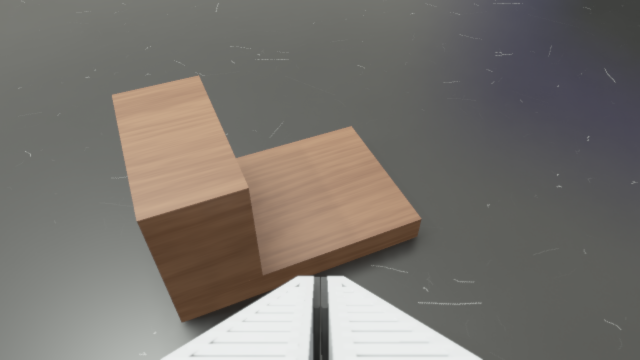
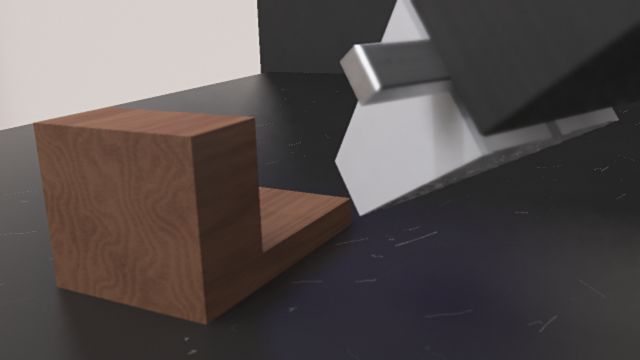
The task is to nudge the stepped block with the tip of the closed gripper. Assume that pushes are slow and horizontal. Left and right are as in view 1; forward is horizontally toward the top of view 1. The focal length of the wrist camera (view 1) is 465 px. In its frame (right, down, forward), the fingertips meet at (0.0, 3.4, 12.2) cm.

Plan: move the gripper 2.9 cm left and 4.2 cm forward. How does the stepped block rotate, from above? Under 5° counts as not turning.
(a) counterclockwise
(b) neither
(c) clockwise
c

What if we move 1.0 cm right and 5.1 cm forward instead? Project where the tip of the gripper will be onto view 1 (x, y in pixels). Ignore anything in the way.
(351, 173)
